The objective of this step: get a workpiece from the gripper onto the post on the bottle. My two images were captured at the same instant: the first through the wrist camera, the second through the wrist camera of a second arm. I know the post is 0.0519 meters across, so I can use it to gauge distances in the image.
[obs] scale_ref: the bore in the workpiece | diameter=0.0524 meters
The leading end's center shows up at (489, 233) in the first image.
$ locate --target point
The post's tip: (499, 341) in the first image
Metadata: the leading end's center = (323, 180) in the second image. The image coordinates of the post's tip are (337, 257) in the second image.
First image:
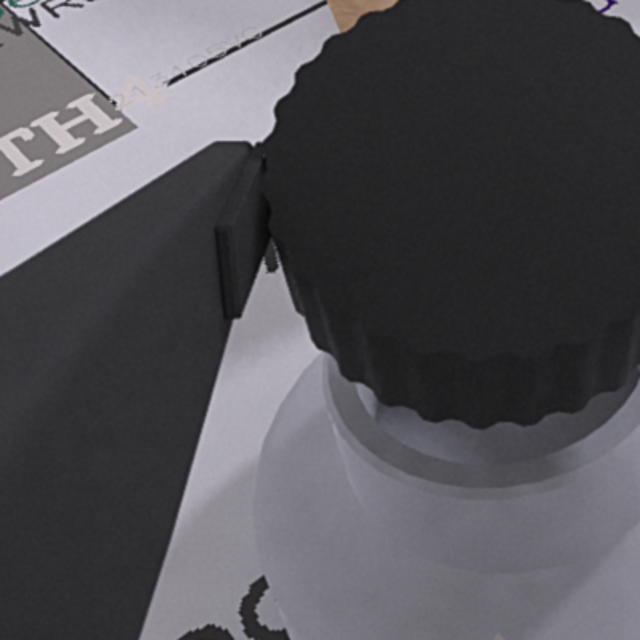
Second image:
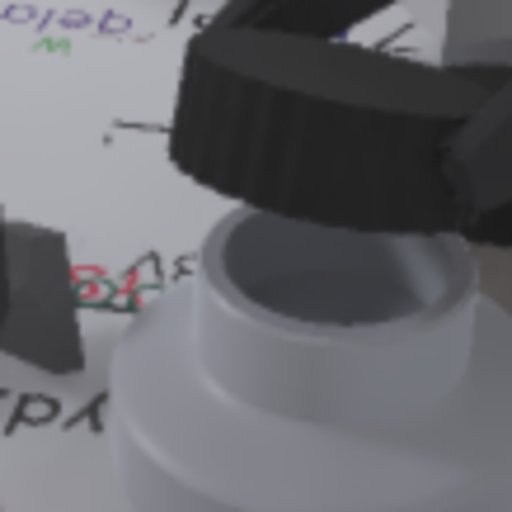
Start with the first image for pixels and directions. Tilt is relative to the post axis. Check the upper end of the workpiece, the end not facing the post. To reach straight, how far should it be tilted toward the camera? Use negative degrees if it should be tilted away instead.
-18°

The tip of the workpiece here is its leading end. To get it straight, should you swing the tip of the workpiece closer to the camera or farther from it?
closer

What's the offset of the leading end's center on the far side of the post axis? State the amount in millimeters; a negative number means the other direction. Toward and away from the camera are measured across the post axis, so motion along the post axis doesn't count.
3.9

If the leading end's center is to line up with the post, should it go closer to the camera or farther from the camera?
Closer

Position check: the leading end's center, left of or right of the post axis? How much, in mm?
1.1 mm right
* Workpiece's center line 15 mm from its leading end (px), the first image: (487, 173)
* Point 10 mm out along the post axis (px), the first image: (490, 292)
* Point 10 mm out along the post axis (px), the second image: (340, 210)
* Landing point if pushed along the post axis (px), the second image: (318, 263)
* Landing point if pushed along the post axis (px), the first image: (503, 320)

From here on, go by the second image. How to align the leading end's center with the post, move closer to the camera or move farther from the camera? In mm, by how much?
2.3 mm farther

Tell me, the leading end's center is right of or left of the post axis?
Left

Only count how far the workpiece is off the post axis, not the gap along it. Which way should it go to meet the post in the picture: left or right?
Right
